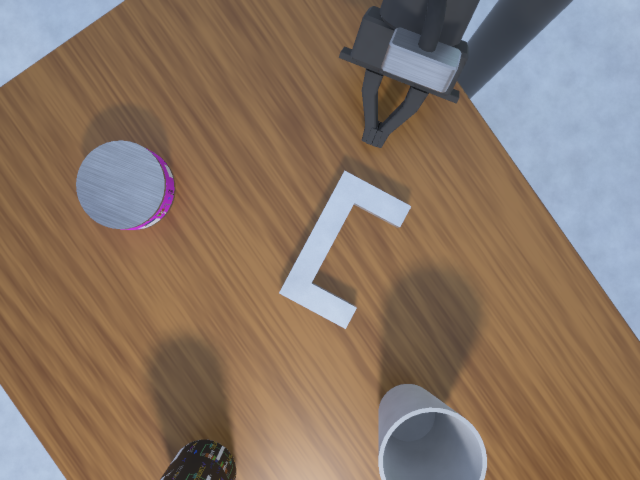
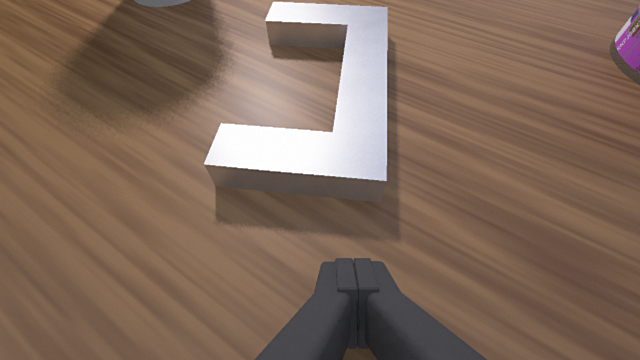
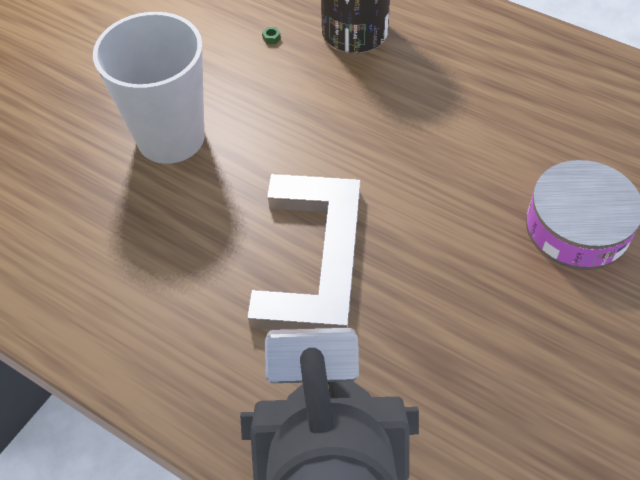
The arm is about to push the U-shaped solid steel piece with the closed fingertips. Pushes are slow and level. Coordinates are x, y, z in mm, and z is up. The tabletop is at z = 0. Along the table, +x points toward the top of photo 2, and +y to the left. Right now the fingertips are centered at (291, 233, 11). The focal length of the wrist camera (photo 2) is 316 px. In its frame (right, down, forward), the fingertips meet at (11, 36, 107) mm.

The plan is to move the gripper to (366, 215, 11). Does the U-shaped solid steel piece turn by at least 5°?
Yes
